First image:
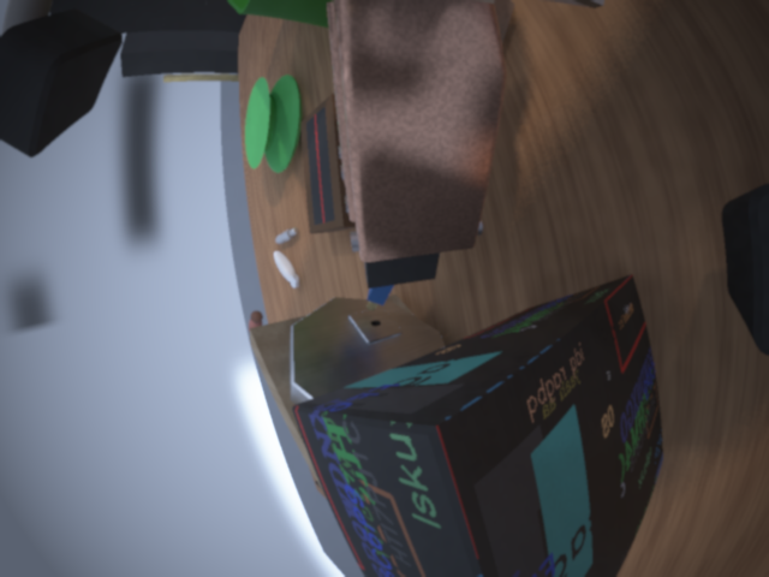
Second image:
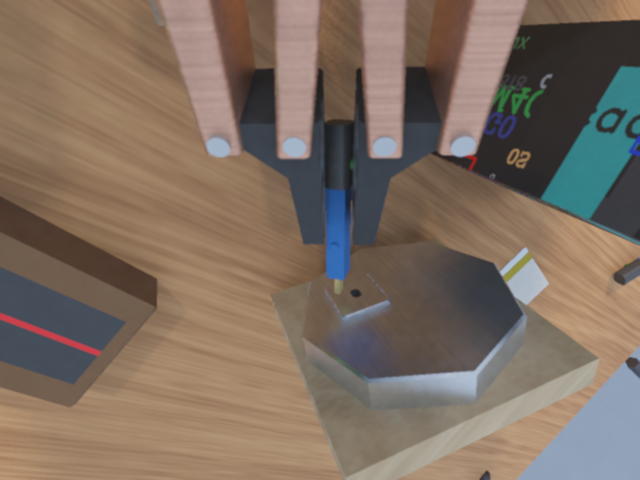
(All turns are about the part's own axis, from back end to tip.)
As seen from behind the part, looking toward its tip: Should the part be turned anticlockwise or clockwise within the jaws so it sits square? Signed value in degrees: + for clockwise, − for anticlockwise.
-16

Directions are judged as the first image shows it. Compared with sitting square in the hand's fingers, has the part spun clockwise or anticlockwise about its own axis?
clockwise

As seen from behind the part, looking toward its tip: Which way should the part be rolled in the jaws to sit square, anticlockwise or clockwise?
anticlockwise
